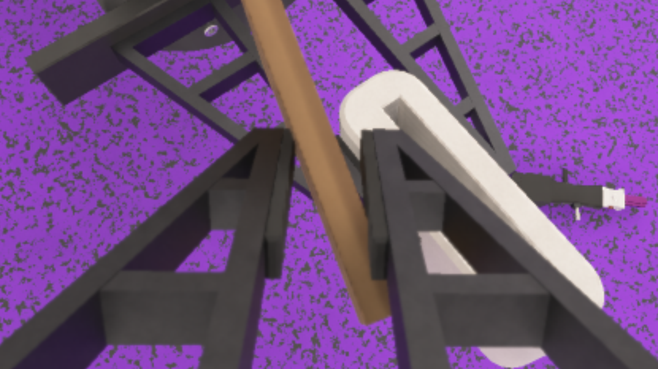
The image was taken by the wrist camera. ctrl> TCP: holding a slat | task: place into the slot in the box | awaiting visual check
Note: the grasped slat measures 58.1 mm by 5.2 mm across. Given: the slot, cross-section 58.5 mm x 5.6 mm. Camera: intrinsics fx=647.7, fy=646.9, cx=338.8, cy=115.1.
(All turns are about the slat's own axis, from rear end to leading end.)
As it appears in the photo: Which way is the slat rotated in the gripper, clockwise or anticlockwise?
anticlockwise

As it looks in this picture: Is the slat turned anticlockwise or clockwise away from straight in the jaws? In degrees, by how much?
21° anticlockwise
